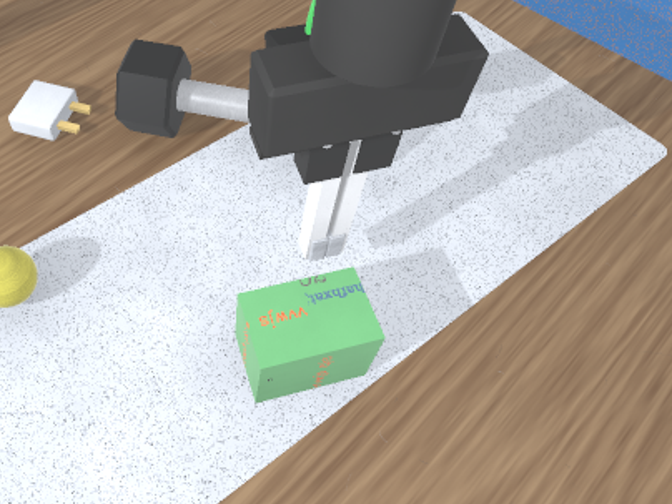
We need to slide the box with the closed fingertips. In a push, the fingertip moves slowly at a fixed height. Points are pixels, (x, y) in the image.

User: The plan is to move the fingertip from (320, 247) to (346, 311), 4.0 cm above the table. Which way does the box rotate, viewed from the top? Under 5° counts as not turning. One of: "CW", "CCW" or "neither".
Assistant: CW
